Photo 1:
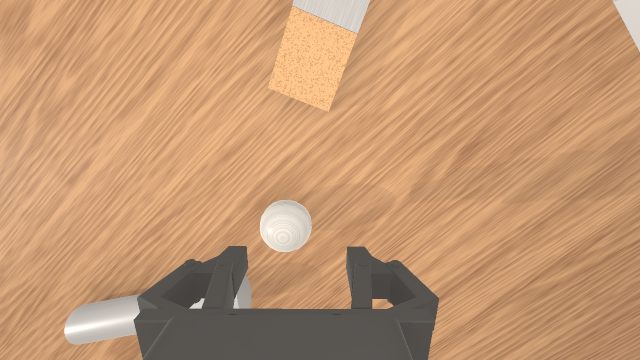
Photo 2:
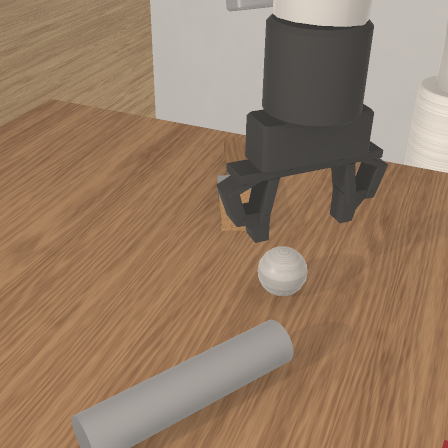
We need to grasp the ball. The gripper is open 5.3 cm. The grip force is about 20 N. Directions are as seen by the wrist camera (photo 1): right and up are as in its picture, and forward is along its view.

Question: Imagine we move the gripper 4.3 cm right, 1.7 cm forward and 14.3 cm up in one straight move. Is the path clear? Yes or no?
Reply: No
